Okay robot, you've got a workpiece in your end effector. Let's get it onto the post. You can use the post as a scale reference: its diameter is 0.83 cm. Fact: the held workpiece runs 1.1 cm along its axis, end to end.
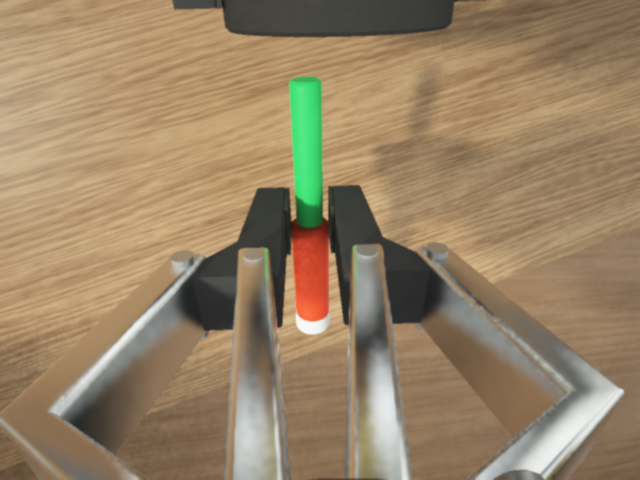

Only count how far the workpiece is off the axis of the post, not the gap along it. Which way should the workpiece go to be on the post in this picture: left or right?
left

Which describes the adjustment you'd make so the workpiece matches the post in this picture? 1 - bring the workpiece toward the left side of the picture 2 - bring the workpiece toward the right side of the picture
1

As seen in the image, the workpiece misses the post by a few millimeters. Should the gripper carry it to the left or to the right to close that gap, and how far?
To the left, 7.9 mm

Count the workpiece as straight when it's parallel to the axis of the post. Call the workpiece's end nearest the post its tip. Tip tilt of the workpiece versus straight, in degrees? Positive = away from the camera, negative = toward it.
-2°
